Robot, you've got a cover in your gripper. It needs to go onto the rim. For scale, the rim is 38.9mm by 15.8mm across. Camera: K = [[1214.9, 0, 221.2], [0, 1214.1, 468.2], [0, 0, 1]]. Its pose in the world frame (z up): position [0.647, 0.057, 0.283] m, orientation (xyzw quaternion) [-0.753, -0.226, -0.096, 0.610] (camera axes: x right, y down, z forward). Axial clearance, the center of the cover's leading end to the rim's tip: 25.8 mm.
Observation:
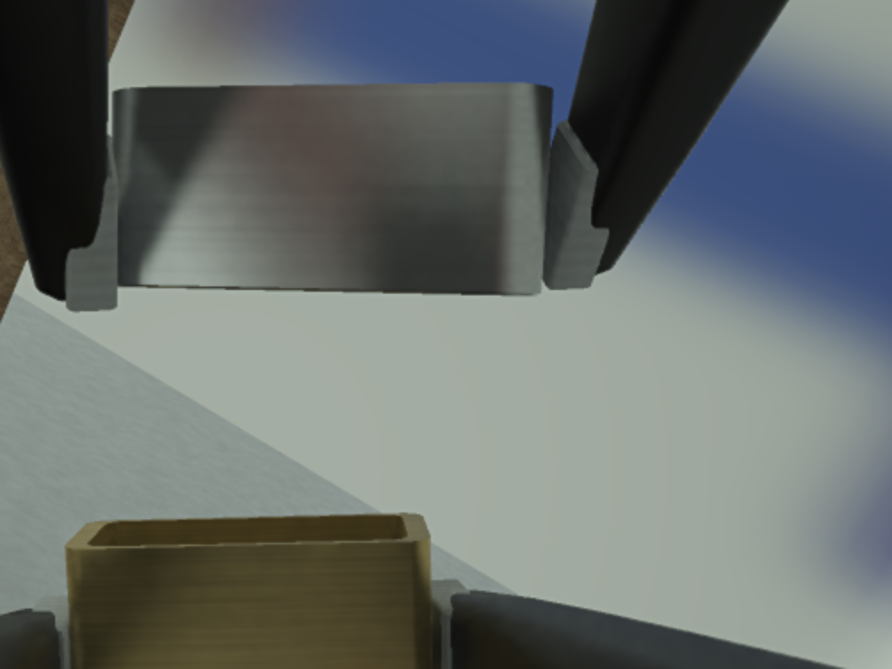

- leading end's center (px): [325, 291]
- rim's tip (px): [248, 530]
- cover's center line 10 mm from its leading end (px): [328, 196]
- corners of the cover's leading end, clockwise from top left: [97, 286], [152, 286], [534, 295], [543, 296]
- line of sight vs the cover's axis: 90°
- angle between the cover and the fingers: 38°
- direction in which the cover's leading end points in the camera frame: [-0.02, 0.99, 0.15]
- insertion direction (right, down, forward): [0.04, 0.99, 0.15]
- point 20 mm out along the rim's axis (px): [241, 348]
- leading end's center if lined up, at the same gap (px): [239, 294]
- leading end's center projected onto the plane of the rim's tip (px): [332, 525]
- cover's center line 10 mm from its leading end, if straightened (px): [322, 196]

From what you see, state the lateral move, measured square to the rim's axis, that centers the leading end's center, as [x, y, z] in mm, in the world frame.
[-7.9, -2.6, -4.2]

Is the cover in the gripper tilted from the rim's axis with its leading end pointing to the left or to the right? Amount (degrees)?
4° left

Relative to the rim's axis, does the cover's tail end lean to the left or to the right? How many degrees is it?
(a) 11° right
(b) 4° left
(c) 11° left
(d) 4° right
d

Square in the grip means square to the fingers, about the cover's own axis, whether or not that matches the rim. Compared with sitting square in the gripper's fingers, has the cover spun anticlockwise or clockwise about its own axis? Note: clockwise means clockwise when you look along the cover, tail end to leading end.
clockwise

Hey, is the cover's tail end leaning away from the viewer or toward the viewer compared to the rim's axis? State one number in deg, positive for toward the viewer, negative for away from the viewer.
0

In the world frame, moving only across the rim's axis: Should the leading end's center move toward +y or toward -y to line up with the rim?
-y

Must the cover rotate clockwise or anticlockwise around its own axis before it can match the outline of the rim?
anticlockwise

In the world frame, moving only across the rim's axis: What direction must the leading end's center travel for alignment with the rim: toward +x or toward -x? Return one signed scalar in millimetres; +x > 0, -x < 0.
-7.9

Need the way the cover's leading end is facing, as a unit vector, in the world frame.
[0.41, -0.01, -0.91]

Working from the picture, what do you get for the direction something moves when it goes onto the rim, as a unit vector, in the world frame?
[0.47, 0.00, -0.88]
